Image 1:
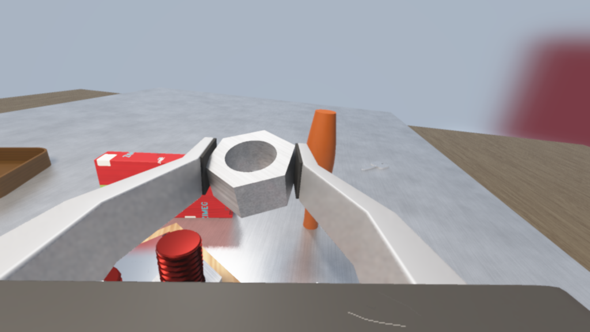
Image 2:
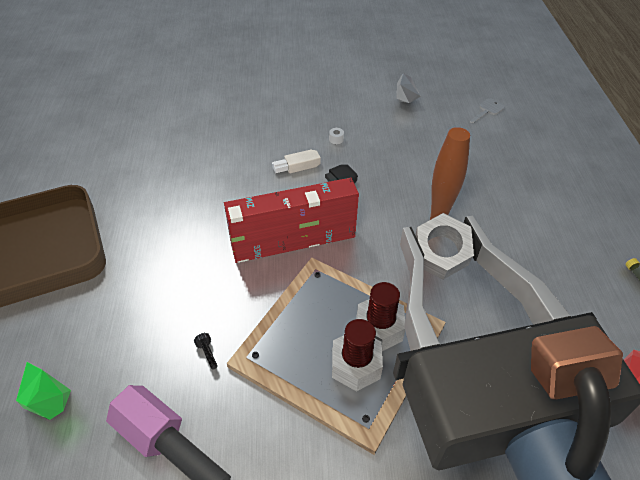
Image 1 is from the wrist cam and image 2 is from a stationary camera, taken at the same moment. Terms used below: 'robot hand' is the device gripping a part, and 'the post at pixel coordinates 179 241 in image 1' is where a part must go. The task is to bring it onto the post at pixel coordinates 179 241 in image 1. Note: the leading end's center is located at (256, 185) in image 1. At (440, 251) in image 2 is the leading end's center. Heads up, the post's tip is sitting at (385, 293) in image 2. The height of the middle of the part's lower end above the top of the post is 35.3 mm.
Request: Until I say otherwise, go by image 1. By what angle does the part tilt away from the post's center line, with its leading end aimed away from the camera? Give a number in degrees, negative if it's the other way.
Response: 15
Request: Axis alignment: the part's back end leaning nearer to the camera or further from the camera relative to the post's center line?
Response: nearer
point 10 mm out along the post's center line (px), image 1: (177, 226)
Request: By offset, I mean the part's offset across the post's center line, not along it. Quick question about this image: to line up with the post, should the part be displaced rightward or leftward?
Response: It should be displaced leftward.
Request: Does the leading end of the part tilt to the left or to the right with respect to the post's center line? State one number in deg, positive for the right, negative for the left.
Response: 11
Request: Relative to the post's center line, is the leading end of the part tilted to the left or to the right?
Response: right
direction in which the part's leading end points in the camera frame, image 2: [0.05, 0.39, 0.92]
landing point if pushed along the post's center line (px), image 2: (433, 280)
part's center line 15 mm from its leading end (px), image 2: (444, 244)
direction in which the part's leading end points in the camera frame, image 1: [0.03, 0.76, 0.64]
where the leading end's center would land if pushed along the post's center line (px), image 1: (254, 239)
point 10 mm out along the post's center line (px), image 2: (386, 285)
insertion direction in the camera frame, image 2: [-0.01, 0.66, 0.75]
